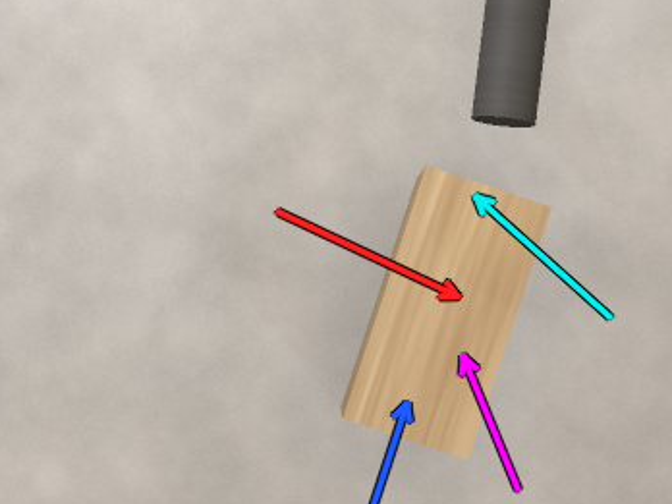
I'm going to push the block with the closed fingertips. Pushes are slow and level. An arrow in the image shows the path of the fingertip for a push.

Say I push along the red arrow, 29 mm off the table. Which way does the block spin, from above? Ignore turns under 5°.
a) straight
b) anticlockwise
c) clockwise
c

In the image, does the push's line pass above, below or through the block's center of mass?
Above it

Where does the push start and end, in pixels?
From [278, 212] to [457, 296]
